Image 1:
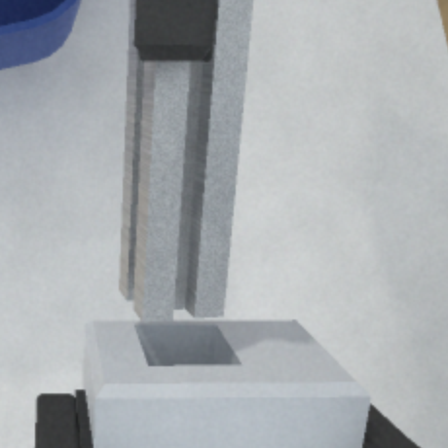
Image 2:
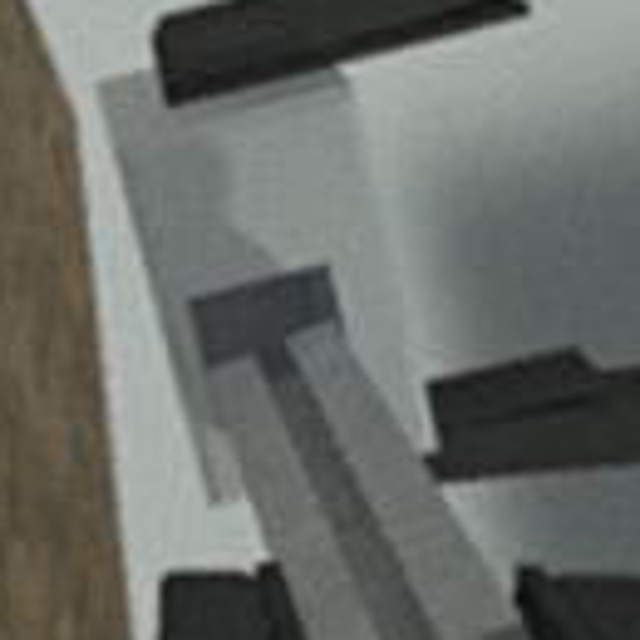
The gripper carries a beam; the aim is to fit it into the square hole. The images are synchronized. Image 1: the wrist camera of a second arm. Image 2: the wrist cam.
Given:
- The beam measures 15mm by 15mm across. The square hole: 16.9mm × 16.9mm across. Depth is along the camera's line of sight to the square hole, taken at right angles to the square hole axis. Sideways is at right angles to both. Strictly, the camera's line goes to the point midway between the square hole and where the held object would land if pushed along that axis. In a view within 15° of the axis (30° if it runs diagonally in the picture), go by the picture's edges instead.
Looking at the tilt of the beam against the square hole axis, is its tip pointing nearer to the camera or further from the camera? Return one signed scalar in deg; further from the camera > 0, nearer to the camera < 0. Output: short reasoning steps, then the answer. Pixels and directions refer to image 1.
If it were straight, the beam would be seen about 67° from end-on
It's seen about 67° from end-on
Its back end leans 67 - 67 = 0°
=> 0
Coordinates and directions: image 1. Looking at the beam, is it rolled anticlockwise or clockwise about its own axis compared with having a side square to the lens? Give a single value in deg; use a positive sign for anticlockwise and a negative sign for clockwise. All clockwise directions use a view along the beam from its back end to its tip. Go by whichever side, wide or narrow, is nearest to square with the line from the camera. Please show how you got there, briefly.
Across its tip, its midline runs from (129, 305) to (206, 300)
Square to the camera, that would run from (128, 299) to (209, 306)
So it's rolled about 22° anticlockwise
=> 22
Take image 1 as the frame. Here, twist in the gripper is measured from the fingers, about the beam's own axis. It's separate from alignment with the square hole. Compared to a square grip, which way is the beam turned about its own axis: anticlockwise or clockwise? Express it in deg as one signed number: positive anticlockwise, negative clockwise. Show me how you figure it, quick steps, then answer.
Across its tip, its midline runs from (129, 305) to (206, 300)
Square in the fingers, that would run from (128, 298) to (209, 307)
So it's rolled about 25° anticlockwise
=> 25
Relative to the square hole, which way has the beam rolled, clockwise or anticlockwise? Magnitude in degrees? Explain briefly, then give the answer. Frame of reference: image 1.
Across its tip, its midline runs from (129, 305) to (206, 300)
Matched to the square hole, that would run from (128, 302) to (208, 302)
So it's rolled about 9° anticlockwise
=> 9° anticlockwise
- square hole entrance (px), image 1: (184, 343)
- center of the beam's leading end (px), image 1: (168, 302)
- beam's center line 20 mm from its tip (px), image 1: (175, 198)
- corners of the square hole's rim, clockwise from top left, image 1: (133, 324), (215, 324), (242, 365), (148, 365)
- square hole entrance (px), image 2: (274, 347)
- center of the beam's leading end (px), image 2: (294, 404)
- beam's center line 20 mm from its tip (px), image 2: (332, 484)
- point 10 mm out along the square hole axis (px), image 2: (289, 380)
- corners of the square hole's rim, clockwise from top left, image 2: (185, 299), (329, 261), (361, 395), (220, 432)
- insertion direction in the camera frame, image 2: [-0.02, -0.22, 0.98]
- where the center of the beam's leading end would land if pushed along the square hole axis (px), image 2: (280, 376)
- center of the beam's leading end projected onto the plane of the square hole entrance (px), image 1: (165, 343)
